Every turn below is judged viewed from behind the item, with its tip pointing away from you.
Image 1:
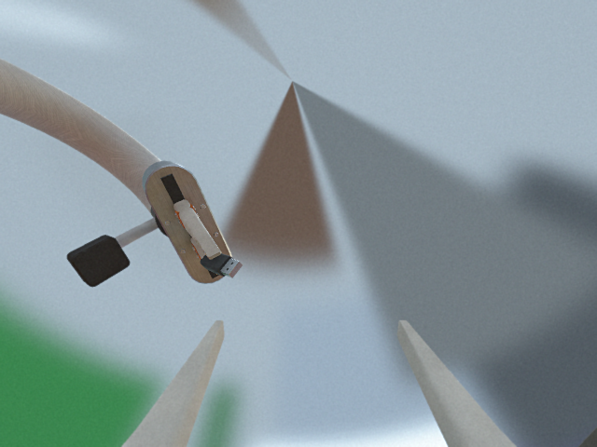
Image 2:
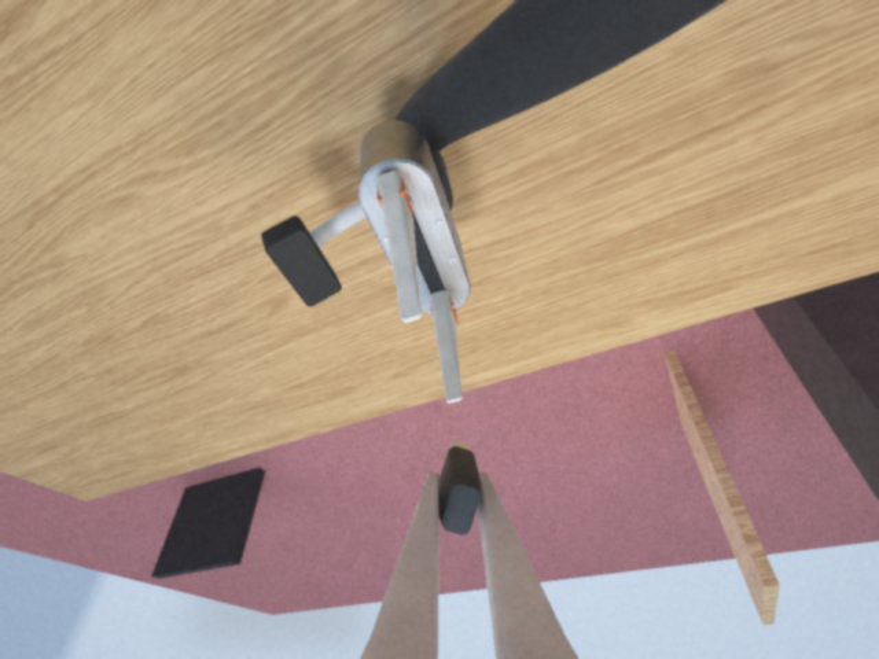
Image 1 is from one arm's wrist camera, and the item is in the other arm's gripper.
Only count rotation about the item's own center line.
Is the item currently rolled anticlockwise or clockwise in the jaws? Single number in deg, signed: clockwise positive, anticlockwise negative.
17
